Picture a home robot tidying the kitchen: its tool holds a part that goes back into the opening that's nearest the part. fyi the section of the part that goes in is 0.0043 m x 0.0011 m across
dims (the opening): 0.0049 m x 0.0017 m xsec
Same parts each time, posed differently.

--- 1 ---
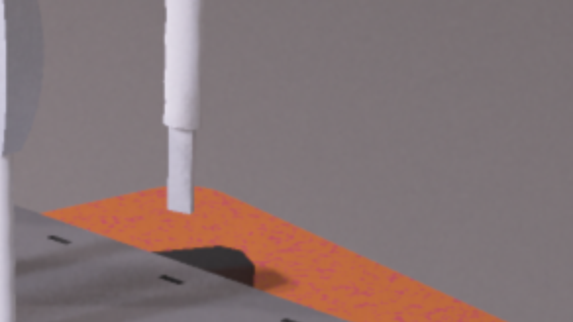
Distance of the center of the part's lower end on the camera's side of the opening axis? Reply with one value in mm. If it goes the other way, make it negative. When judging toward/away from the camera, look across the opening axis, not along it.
-1.7
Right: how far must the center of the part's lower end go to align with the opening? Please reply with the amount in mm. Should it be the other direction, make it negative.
-1.3
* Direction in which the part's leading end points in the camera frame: [0.01, 0.90, 0.43]

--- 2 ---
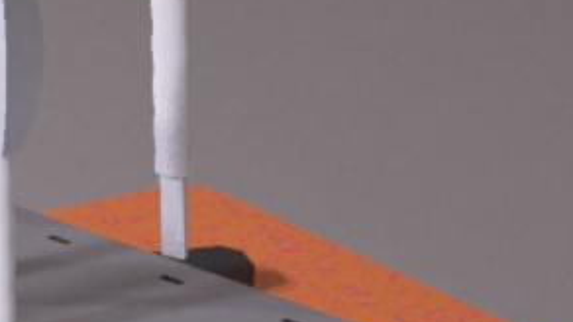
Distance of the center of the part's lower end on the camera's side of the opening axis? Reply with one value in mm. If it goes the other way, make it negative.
-1.3
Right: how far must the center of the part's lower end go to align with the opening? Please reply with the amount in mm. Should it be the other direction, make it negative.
-0.4
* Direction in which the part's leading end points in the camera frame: [0.04, 0.89, 0.46]

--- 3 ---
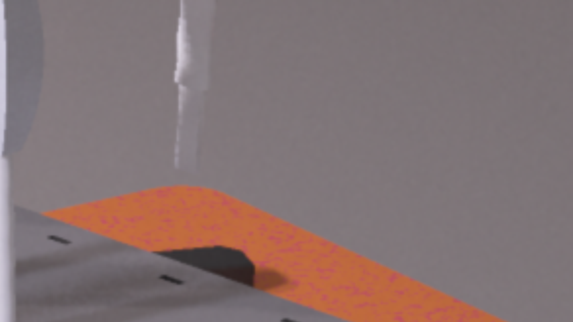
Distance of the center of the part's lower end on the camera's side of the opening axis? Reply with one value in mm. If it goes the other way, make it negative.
2.6
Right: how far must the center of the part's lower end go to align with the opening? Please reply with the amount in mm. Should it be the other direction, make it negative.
-2.1
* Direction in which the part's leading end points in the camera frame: [-0.03, 0.87, 0.50]

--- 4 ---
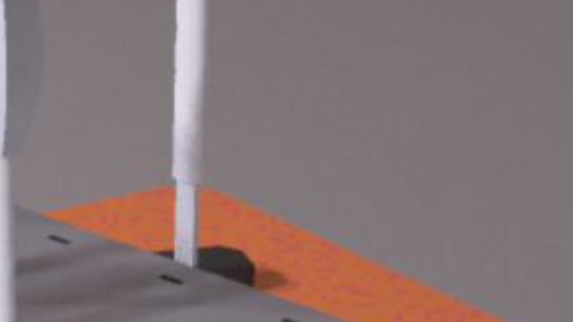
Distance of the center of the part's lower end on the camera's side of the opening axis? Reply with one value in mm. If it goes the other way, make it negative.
-2.7
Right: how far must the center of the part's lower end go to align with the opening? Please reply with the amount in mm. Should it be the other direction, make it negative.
-2.2
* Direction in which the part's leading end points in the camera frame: [0.00, 0.90, 0.43]

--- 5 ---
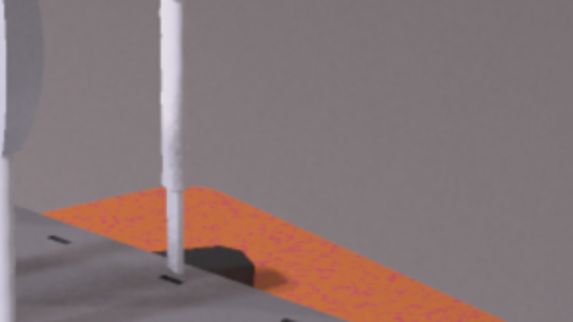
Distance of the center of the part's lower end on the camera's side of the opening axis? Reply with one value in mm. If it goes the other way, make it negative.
-0.9
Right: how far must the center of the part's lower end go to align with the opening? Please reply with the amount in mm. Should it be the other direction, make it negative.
-0.6
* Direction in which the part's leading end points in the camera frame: [0.03, 0.91, 0.40]

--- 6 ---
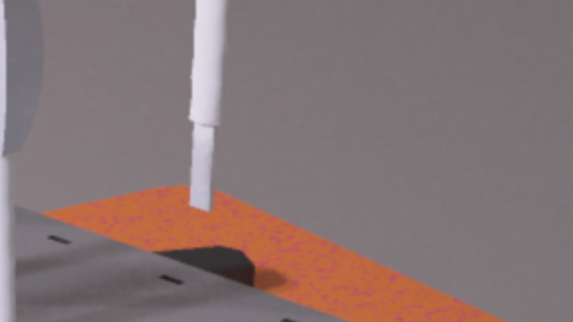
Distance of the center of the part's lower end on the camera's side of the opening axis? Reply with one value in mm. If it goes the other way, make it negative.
-4.6
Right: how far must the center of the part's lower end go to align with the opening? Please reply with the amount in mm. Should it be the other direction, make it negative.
-4.5
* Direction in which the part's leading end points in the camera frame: [-0.03, 0.93, 0.38]
